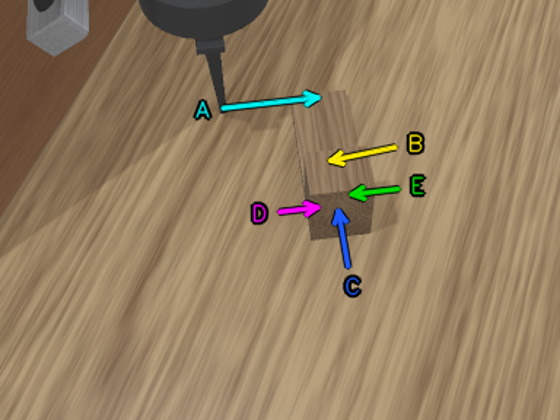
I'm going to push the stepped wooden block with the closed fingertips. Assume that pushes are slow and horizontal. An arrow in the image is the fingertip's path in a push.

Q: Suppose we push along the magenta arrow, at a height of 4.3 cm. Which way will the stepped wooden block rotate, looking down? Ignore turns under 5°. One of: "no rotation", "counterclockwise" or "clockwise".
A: counterclockwise
